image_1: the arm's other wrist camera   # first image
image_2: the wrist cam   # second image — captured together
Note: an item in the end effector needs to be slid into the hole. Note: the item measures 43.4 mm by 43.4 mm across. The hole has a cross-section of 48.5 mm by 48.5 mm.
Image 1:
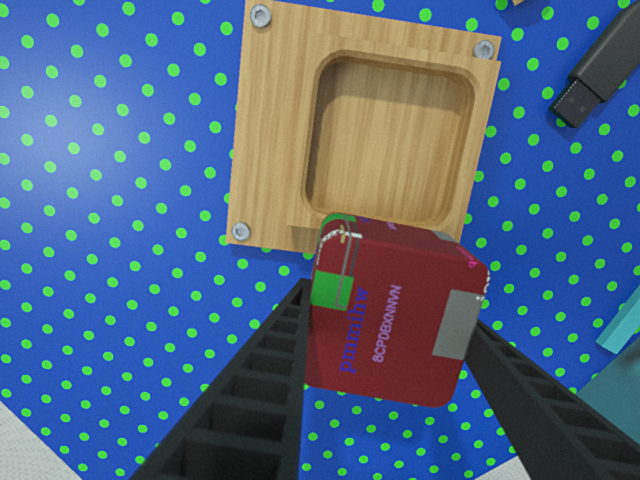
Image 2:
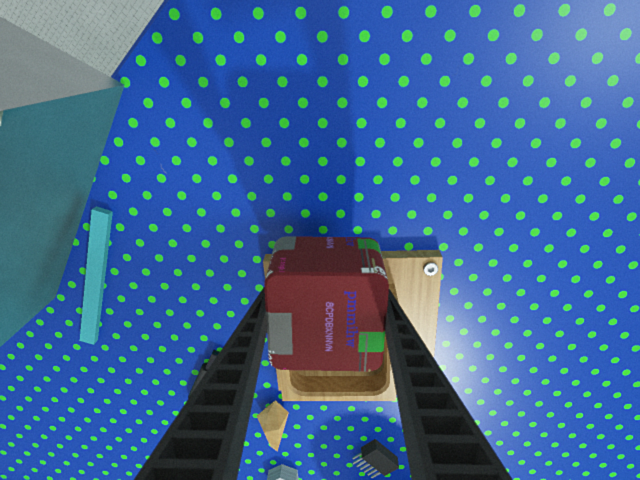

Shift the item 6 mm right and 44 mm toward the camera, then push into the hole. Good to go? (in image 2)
Not yet. That move goes the wrong way. Twist the item 3.0° counterclockwise, as seen from its rear end. Shift the item 6 mm right and 44 mm away from the camera. Then push it straight in.
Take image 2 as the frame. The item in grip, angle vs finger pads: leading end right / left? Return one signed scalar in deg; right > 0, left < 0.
0.0
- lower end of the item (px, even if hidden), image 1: x=376, y=285
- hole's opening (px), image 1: x=388, y=146
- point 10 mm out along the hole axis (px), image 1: x=394, y=147
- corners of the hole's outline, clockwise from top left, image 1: x=322, y=51, x=482, y=75, x=447, y=231, x=301, y=212
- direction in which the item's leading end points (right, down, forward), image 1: [0.01, -0.27, 0.96]
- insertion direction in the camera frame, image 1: [-0.02, -0.26, 0.96]
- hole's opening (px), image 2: x=336, y=356
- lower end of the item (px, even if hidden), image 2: x=326, y=282
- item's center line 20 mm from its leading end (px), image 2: x=326, y=308
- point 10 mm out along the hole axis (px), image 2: x=336, y=370
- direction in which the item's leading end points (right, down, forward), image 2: [0.02, -0.43, 0.90]
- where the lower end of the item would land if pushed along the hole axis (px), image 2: x=326, y=276
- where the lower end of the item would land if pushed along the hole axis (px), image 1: x=374, y=280
